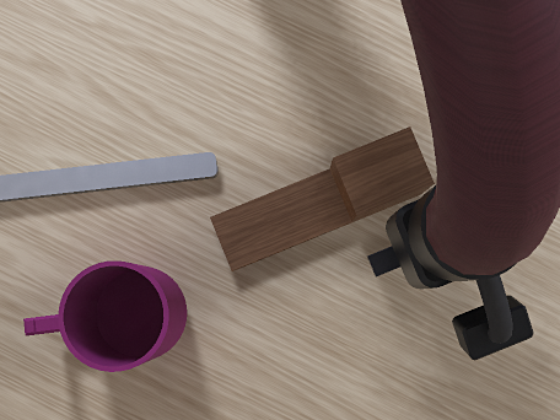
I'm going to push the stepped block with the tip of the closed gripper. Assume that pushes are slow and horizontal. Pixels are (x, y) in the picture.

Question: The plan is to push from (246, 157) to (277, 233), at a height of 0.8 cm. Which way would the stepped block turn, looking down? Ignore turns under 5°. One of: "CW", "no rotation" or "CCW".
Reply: CCW
